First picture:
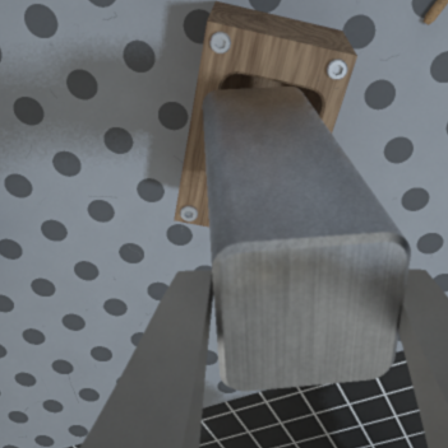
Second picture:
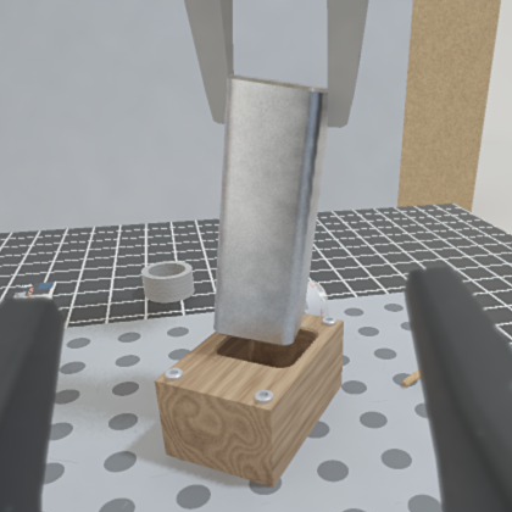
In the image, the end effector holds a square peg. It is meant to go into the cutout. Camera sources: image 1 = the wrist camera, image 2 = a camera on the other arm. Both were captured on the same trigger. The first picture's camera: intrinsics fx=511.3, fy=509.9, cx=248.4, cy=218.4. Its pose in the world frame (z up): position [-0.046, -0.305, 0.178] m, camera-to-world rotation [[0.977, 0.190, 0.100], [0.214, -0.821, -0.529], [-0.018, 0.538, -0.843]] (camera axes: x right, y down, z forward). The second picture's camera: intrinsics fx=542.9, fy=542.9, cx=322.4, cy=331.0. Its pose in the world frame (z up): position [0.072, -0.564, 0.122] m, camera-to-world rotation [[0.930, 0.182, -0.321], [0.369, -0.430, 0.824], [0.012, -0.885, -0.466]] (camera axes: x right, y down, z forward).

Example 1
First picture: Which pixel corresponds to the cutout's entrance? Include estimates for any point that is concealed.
(264, 130)
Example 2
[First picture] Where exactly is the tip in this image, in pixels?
(254, 136)
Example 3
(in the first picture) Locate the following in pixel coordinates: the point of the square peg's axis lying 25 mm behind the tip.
(262, 164)
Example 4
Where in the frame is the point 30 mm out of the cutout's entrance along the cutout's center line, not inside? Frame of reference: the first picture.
(264, 168)
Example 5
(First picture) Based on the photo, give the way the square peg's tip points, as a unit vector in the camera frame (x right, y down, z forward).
[-0.10, -0.48, 0.87]
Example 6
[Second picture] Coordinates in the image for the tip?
(260, 325)
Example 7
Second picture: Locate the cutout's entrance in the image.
(268, 341)
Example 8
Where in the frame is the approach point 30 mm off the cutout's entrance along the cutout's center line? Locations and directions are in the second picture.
(265, 278)
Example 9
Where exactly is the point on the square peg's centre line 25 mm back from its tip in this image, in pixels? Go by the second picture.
(265, 271)
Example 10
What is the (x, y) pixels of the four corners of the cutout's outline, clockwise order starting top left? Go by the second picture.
(211, 352), (251, 317), (320, 331), (287, 369)
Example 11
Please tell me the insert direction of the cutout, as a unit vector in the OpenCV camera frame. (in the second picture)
[-0.01, 0.88, 0.47]
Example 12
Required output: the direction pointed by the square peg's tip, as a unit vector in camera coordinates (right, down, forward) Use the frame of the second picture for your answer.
[-0.13, 0.90, 0.42]
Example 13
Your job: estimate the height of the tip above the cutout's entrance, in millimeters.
7.4
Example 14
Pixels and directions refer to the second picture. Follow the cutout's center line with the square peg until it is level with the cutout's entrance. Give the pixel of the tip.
(261, 339)
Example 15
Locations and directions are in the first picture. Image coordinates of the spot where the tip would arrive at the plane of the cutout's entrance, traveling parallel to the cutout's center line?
(254, 128)
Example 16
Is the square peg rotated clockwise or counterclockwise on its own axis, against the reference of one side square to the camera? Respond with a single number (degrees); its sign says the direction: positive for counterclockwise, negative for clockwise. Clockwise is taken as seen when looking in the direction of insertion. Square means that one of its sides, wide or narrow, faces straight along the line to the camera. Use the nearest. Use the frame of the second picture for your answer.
-11
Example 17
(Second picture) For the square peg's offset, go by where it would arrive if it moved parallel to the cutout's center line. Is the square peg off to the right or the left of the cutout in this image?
The left
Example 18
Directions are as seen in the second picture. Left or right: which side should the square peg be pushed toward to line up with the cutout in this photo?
right
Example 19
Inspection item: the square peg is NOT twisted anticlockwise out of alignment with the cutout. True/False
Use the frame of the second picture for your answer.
False
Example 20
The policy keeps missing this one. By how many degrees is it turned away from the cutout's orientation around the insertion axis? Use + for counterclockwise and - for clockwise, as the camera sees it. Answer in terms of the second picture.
14°
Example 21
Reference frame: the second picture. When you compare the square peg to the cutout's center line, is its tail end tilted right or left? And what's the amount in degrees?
7° right
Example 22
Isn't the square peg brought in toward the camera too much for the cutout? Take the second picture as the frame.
No
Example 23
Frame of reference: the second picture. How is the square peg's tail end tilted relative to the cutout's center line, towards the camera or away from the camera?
Away
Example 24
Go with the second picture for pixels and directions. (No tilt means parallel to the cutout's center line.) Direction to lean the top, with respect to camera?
Toward the camera.
